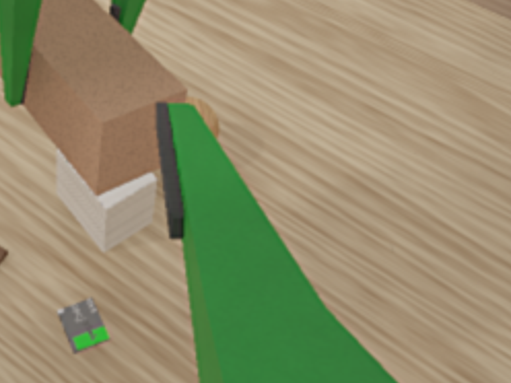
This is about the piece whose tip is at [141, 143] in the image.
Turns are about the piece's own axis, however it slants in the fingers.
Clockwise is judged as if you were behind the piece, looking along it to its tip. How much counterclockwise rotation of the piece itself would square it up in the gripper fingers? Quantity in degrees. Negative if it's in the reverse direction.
8
